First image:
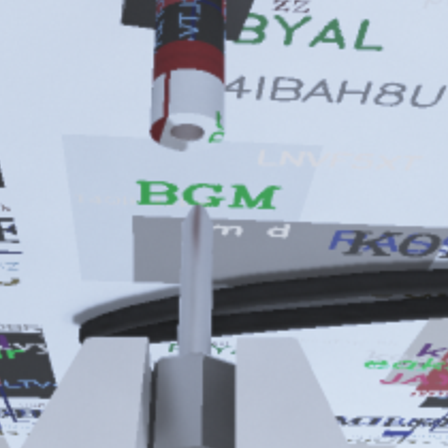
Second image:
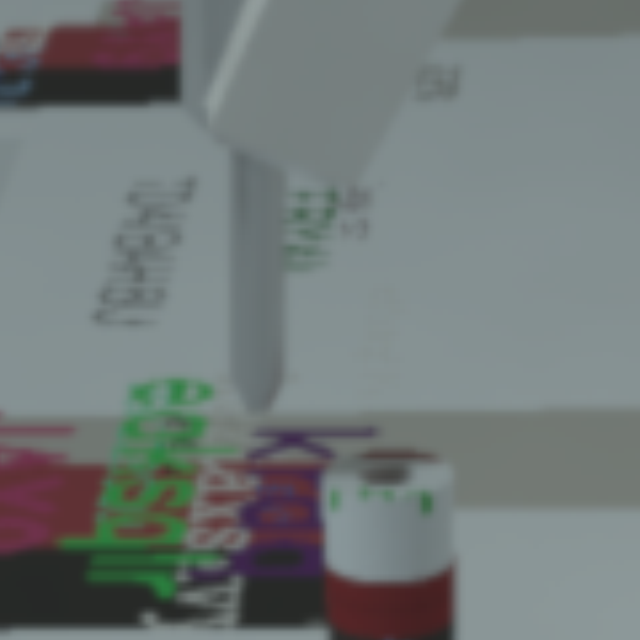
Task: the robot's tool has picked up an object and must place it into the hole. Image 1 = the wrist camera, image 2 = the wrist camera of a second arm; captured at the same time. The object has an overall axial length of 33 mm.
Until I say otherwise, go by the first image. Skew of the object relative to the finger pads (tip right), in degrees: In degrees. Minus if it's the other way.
0

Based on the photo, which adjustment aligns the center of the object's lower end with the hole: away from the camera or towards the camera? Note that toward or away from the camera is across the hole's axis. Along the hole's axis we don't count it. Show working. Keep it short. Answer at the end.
The first image: tip at (198,207), hole at (187,132)
The second image: tip at (257,409), hole at (387,474)
Let g be the gap along the axis, d the offset away from the first image's camera, and s the offset to the right in the first image
s ≈ 1.7 mm
In the first image it looks 9.9 mm out along the axis: 0.86 g + 0.51 d = 9.9
In the second image it looks -9.3 mm across the axis (right is positive): -1.0 d = -9.3
Solving: g = 6.0 mm, d = 9.3 mm
So: Towards

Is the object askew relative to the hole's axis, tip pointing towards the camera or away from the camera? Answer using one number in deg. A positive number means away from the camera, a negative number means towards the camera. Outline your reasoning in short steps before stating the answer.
Tip at (198,207)
30 mm back along its center line: (191,435)
If it were straight, that would be at (193,437)
The difference has a component of 2.3 px towards the camera
At about 2.08 px/mm, that's 2.3 / 2.08 = 1.1 mm
Its back end leans asin(1.1 / 30) = 2° that way, so its tip points away from the camera
So: 2
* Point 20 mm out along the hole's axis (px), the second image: (381,213)
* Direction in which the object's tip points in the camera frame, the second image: [0.02, 0.92, 0.40]
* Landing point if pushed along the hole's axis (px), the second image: (260,486)
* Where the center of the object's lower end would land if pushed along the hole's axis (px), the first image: (199,168)

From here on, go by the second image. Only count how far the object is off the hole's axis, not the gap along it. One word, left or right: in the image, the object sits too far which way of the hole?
left

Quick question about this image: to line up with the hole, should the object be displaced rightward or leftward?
It should be displaced rightward.

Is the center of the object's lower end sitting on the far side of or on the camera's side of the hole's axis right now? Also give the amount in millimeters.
Camera's side, 1.5 mm
